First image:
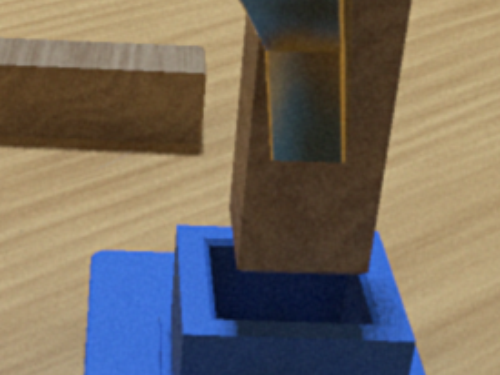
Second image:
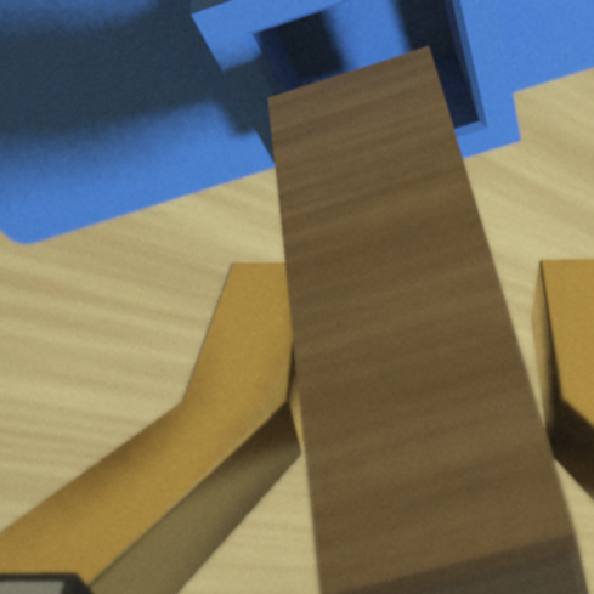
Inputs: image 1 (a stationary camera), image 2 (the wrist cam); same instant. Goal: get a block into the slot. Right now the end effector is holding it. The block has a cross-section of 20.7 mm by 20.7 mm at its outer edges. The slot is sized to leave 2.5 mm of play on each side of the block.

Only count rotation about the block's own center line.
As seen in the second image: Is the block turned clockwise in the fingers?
No

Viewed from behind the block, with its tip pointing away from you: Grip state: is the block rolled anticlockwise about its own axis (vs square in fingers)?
Yes
